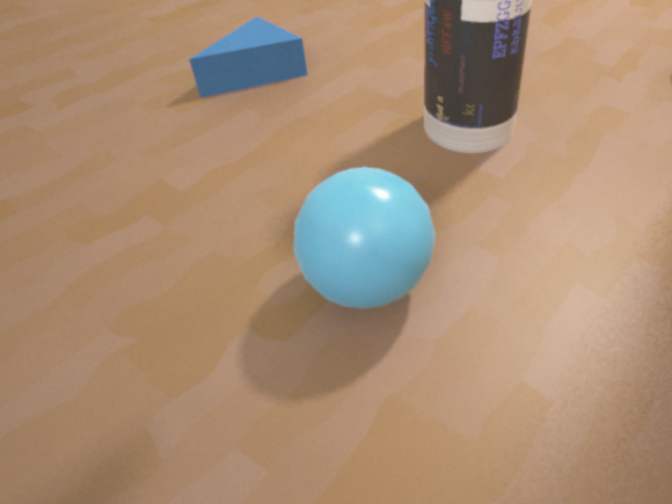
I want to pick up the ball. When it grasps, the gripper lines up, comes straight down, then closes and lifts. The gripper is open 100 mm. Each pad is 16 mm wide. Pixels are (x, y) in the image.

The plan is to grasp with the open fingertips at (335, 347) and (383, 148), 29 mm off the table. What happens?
It's held firmly, and lifts cleanly.
